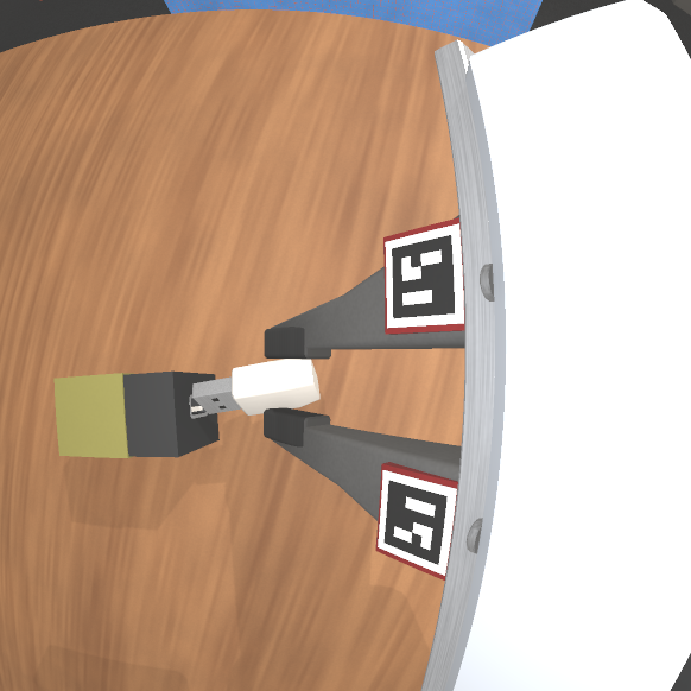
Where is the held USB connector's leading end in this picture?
(200, 399)
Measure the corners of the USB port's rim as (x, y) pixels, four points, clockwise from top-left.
(190, 398), (205, 397), (206, 412), (191, 415)
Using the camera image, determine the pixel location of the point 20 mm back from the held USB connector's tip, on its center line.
(267, 388)
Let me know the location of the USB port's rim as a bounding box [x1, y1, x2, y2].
[190, 397, 206, 415]
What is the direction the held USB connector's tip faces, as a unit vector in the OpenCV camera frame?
[-0.97, 0.18, 0.15]
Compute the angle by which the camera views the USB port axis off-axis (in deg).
68
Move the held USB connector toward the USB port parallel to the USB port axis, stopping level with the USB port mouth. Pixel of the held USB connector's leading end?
(191, 400)
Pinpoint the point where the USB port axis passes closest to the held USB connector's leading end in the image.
(207, 405)
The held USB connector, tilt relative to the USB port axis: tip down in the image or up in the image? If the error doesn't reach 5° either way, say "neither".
Down
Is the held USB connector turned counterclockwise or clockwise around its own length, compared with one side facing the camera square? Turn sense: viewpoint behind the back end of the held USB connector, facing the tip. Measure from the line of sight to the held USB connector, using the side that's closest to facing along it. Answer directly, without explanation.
Clockwise
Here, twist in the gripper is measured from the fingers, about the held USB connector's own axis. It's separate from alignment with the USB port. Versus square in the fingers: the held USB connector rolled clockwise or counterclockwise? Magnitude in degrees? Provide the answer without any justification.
30° clockwise
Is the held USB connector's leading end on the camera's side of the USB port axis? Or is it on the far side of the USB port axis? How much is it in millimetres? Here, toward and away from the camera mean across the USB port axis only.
5.3 mm to the camera's side
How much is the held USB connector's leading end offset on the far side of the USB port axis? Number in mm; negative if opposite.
-5.3
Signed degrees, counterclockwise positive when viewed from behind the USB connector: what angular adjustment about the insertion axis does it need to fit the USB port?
+27
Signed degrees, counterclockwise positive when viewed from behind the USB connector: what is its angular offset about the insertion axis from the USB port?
-27
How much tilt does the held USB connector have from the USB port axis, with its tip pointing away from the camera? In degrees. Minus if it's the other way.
1
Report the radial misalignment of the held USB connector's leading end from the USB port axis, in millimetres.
5.6
